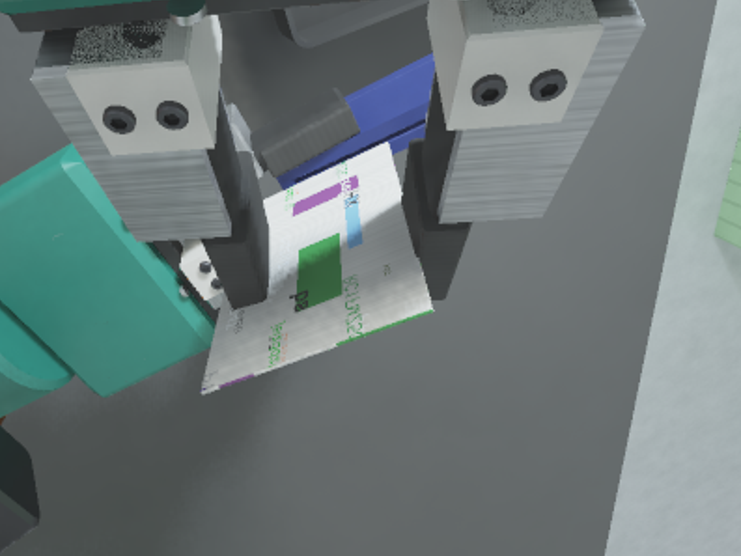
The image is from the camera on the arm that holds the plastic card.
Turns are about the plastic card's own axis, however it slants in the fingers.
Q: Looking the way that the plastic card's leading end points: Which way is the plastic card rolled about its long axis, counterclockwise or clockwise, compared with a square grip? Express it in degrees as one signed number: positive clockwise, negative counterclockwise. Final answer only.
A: -22.9

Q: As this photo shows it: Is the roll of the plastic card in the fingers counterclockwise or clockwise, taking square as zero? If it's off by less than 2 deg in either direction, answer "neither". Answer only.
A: counterclockwise
